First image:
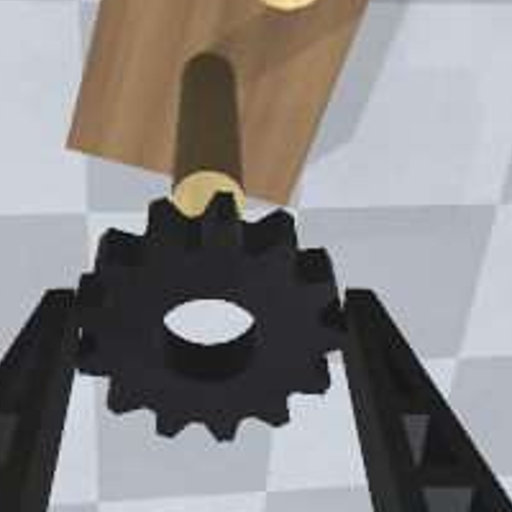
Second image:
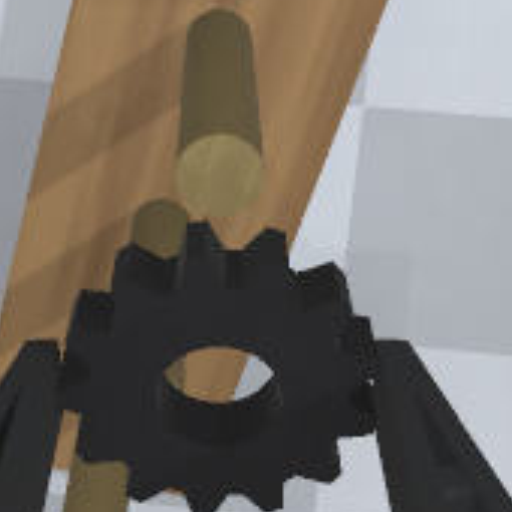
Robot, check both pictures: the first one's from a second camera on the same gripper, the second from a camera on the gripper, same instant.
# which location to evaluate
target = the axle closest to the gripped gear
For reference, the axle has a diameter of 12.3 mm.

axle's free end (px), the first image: [207, 204]
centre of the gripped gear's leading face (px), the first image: [208, 304]
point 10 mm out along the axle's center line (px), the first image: [207, 236]
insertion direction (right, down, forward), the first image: [0.00, -0.50, 0.87]
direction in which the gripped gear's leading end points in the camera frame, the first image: [0.00, -0.50, 0.87]
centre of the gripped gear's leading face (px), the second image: [218, 355]
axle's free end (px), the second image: [220, 176]
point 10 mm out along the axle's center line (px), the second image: [220, 210]
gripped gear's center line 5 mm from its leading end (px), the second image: [218, 384]
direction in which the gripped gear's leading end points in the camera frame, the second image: [0.00, -0.49, 0.87]
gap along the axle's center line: 34.4 mm
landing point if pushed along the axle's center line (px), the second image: [218, 207]
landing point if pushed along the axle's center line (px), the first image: [209, 178]
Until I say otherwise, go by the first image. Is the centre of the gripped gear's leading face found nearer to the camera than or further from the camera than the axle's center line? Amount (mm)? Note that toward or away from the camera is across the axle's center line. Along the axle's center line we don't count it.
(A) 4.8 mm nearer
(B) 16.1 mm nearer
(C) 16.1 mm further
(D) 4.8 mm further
A
